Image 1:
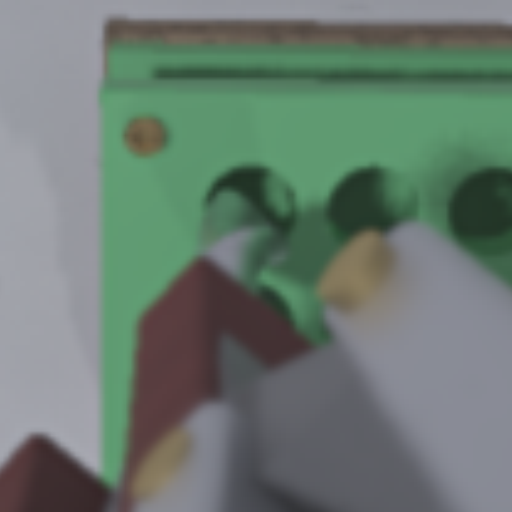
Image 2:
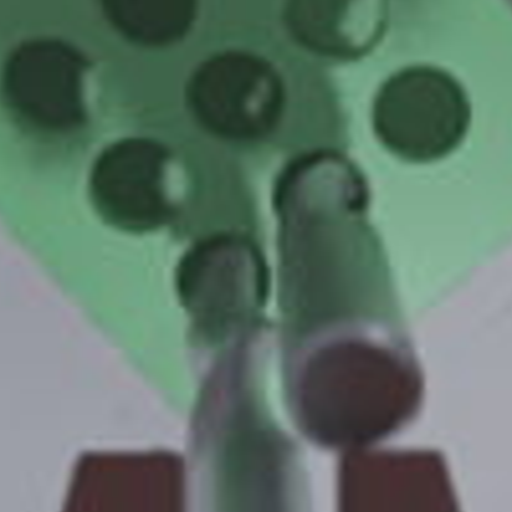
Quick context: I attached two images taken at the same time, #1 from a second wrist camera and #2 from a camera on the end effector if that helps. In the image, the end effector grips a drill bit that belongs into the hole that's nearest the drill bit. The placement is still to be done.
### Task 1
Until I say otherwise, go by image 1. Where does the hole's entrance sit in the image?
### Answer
(250, 209)
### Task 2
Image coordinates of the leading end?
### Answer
(247, 227)
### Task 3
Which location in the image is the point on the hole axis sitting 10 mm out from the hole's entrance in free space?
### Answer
(253, 234)
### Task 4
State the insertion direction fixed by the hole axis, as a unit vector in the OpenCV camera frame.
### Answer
[-0.02, -0.25, 0.97]
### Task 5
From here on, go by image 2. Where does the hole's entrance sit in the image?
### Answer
(223, 281)
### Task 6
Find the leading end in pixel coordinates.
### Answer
(233, 286)
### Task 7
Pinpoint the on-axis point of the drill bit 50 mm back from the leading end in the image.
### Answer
(248, 490)
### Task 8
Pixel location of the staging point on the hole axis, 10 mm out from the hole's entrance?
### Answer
(221, 305)
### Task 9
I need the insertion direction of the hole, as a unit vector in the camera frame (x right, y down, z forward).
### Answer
[-0.02, -0.25, 0.97]
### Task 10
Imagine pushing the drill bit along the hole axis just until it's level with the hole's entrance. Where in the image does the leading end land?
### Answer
(233, 278)
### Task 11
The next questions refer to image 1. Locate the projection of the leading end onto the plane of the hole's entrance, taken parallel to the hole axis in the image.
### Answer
(246, 218)
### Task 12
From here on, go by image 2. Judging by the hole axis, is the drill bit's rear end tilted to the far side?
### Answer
Yes
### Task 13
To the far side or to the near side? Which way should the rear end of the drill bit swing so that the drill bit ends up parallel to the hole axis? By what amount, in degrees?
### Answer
Near side, 5°
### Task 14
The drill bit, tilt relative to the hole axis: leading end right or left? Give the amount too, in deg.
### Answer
Left, 3°
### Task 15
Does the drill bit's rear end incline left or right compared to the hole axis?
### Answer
Right
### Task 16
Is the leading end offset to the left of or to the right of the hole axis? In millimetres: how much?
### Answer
Right, 1.2 mm
